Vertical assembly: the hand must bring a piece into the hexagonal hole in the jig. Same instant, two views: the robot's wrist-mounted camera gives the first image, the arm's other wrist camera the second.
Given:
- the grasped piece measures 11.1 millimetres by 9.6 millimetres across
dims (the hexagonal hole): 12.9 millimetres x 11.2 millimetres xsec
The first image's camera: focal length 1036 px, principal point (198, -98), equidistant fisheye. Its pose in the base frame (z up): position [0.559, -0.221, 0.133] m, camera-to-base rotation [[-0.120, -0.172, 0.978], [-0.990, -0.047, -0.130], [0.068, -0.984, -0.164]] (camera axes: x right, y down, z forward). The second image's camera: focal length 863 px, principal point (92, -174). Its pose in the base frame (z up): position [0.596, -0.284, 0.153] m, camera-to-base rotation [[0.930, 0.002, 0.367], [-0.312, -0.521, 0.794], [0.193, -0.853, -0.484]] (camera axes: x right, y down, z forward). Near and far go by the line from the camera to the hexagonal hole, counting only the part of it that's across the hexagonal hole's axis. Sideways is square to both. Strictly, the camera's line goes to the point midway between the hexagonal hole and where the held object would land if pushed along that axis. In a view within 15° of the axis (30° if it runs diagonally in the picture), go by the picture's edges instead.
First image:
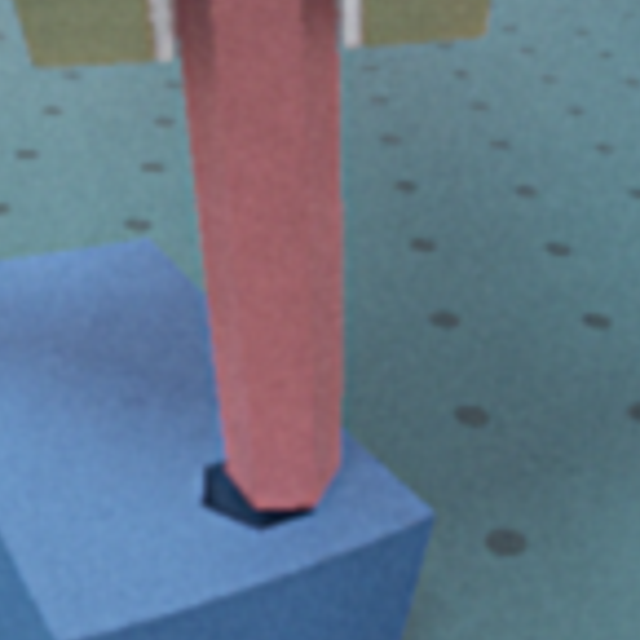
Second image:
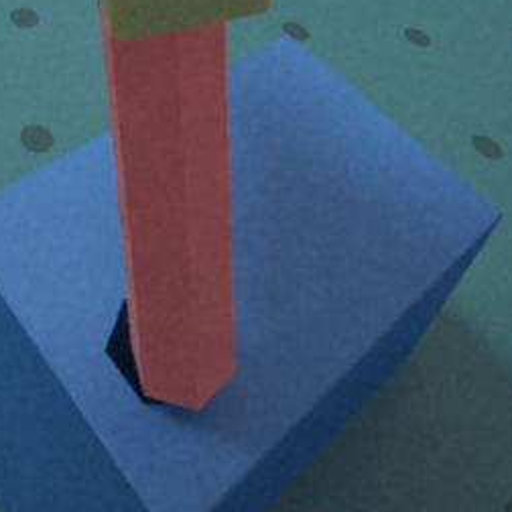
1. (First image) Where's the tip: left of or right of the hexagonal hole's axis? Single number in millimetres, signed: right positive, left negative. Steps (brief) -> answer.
Tip at (284, 471), hexagonal hole at (258, 489)
Gap along the axis ≈ 1.6 mm
Pushed straight in, it lands at (282, 482)
Its miss has a component of 22.5 px right
Scale that way ≈ 10.03 px/mm
Offset = 22.5 / 10.03 = 2.2 mm
Answer: 2.2

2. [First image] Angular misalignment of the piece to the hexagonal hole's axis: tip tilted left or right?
Right

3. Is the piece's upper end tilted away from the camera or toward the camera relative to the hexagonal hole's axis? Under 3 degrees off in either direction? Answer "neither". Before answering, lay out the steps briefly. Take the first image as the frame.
If it were straight, the piece would be seen about 50° from end-on
It's seen about 34° from end-on
Its upper end leans 50 - 34 = 16° toward the camera, so its tip points away from the camera
Answer: Toward

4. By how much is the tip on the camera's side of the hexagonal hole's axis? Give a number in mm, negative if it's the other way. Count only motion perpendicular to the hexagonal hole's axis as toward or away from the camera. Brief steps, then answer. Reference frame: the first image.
The first image: tip at (284, 471), hexagonal hole at (258, 489)
The second image: tip at (182, 361), hexagonal hole at (161, 347)
Let g be the gap along the axis, d the offset away from the first image's camera, and s the offset to the right in the first image
s ≈ 2.2 mm
In the first image it looks 2.2 mm out along the axis: 0.75 g + 0.66 d - 0.01 s = 2.2
In the second image it looks 2.5 mm across the axis (right is positive): 0.87 d + 0.48 s = 2.5
Solving: g = 1.5 mm, d = 1.7 mm
Answer: -1.7
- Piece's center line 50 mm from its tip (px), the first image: (259, 58)
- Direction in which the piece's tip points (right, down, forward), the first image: [0.08, 0.91, 0.41]
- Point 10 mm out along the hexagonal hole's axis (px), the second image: (184, 293)
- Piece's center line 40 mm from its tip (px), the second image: (162, 58)
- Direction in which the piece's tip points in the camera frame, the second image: [0.08, 0.91, 0.41]
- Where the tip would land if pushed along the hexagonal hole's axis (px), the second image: (178, 370)
